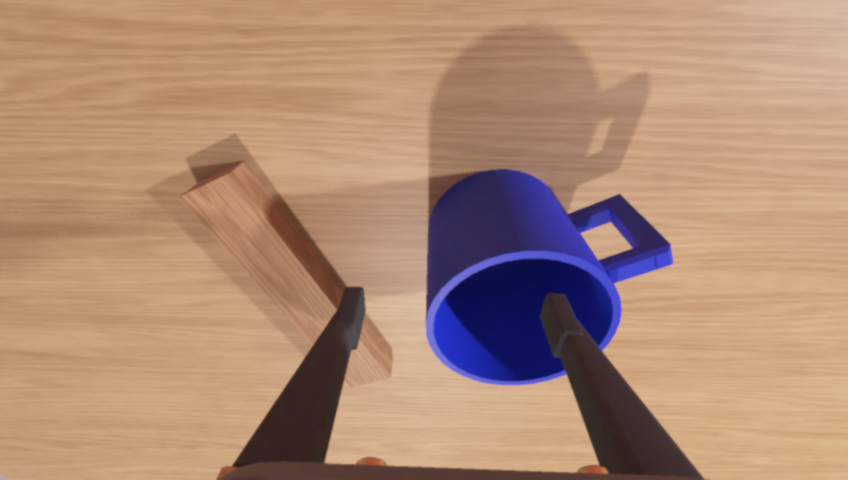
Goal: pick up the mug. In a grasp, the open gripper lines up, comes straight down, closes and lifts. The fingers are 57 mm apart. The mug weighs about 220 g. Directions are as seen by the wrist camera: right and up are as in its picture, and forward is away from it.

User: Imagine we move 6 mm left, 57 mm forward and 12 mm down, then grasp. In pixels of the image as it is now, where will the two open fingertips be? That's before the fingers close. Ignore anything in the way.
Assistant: (372, 302) and (489, 306)

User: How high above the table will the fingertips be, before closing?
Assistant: 68 mm

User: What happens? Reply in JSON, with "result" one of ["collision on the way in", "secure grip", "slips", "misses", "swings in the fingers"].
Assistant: {"result": "secure grip"}
